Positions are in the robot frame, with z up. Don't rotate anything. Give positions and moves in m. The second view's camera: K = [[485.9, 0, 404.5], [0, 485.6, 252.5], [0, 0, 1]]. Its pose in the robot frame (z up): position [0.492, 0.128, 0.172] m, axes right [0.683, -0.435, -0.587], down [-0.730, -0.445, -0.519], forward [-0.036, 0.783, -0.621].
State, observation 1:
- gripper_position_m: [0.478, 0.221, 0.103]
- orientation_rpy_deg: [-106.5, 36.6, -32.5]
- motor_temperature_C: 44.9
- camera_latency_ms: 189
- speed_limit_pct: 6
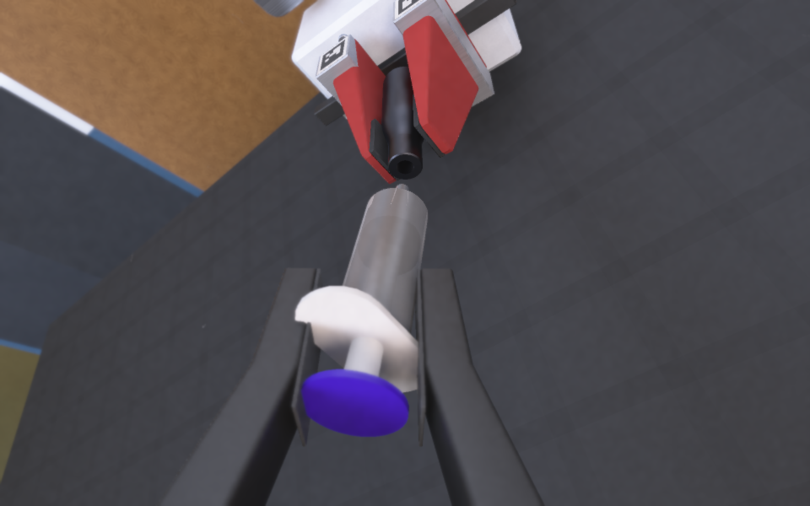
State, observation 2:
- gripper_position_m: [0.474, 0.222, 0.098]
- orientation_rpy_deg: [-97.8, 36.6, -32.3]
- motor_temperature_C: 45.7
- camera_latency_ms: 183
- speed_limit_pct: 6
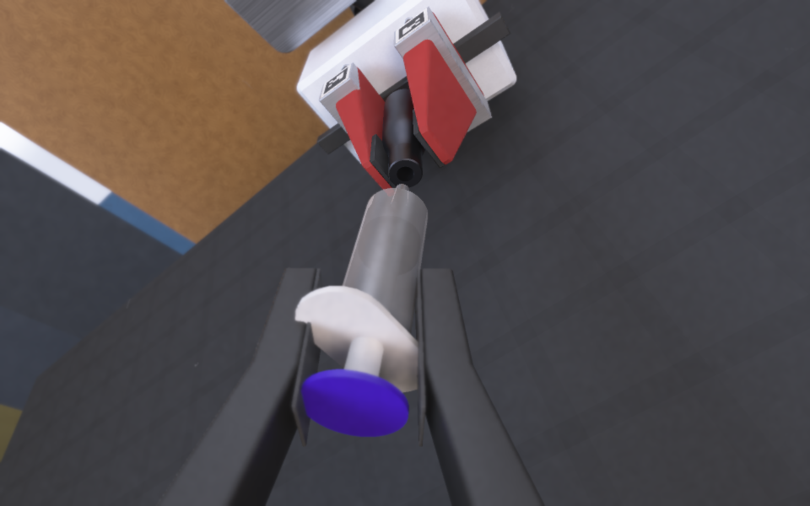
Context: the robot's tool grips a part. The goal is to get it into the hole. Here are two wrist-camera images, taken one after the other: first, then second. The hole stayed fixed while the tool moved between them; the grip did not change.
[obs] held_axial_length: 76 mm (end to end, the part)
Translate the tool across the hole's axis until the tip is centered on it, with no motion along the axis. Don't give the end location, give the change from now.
[-0.002, 0.001, -0.004]
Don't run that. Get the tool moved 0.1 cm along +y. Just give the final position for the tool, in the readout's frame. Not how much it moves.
[0.474, 0.223, 0.098]
